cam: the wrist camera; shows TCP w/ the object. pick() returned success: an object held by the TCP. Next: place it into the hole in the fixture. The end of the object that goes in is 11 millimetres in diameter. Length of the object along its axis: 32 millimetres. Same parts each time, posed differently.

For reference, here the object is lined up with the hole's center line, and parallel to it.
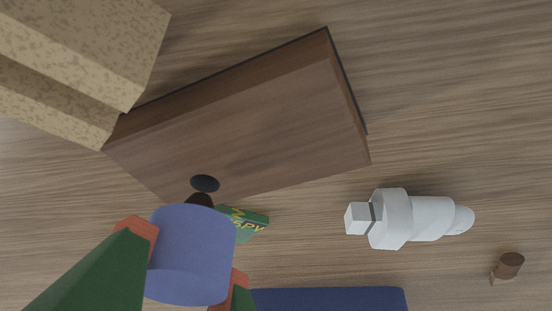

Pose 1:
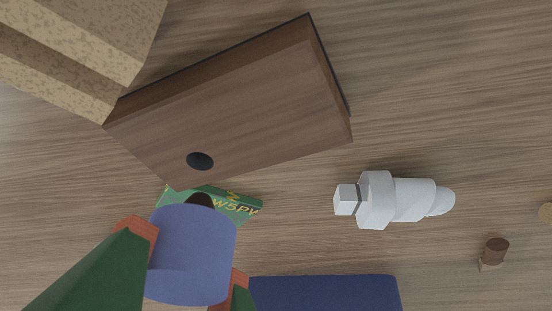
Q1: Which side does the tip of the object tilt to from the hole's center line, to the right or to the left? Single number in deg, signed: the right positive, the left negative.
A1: 0
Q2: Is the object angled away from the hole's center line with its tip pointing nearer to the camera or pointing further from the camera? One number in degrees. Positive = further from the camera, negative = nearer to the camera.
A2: 0
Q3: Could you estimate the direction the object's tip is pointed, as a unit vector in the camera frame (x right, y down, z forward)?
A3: [0.05, -0.73, 0.68]
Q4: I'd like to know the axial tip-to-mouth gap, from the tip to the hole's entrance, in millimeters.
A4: 18.1
